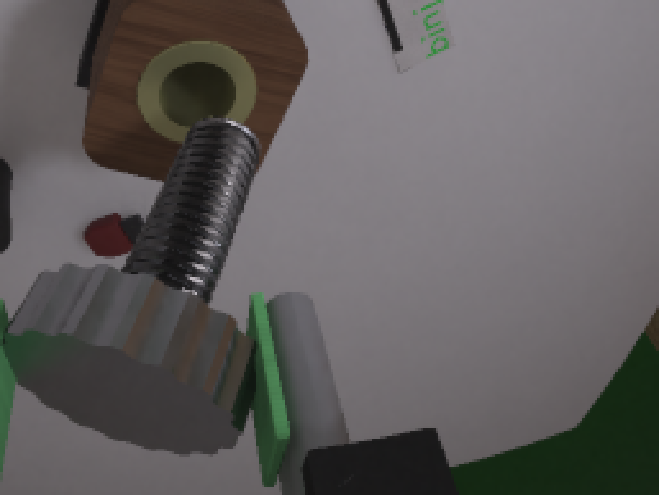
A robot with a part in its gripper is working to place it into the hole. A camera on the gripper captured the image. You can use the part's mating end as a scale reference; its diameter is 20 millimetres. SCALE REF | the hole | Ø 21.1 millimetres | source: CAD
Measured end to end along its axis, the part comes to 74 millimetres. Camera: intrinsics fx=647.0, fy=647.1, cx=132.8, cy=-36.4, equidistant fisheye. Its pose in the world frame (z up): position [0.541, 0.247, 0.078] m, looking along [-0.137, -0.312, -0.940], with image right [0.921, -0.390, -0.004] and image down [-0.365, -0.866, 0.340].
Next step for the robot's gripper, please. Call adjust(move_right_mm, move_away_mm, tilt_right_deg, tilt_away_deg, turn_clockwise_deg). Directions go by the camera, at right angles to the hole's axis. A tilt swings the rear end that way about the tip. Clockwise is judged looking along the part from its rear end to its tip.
adjust(-4.6, -6.2, 22, -5, 0)

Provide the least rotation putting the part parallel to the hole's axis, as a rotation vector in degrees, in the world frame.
[0, 23, 0]

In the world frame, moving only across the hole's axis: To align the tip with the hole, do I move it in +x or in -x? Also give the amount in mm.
3 mm -x

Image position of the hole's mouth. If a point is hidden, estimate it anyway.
(197, 95)

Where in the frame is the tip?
(224, 144)

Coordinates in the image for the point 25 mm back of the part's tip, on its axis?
(195, 216)

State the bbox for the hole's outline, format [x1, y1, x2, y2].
[158, 61, 236, 127]

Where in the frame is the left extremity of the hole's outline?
(159, 102)

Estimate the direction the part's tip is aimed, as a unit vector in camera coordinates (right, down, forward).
[0.36, -0.46, 0.81]

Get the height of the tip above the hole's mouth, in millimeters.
15

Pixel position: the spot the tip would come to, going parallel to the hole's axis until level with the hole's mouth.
(217, 111)

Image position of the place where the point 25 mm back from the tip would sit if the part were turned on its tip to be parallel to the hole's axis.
(236, 208)

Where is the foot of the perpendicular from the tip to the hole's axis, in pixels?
(202, 127)
